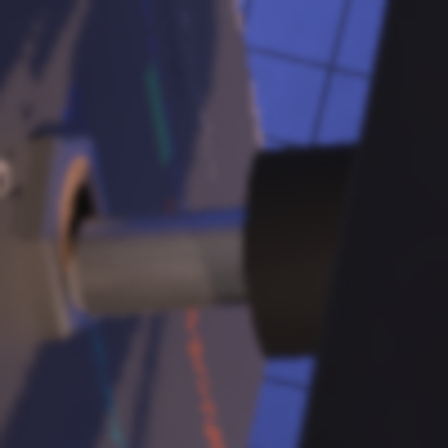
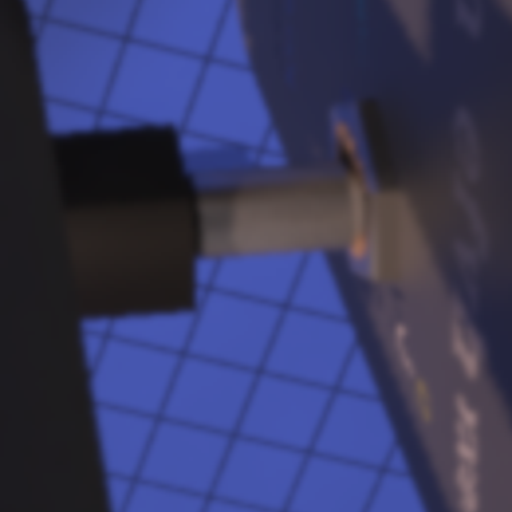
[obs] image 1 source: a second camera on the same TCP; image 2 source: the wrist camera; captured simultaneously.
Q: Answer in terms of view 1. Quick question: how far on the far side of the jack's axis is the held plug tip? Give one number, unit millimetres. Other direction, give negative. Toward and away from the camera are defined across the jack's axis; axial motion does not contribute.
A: -2

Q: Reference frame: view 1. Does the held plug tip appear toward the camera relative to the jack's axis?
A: Yes

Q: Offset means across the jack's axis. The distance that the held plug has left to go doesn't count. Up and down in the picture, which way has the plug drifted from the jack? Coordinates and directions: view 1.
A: Down

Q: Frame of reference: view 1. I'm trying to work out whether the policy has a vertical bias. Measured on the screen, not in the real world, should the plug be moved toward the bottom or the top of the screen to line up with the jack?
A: Top
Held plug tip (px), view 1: (76, 268)
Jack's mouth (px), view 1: (82, 232)
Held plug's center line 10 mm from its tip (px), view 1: (248, 255)
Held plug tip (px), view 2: (357, 202)
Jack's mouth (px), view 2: (350, 189)
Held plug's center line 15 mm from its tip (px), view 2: (119, 221)
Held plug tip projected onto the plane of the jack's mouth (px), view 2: (360, 202)
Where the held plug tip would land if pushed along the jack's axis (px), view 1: (73, 269)
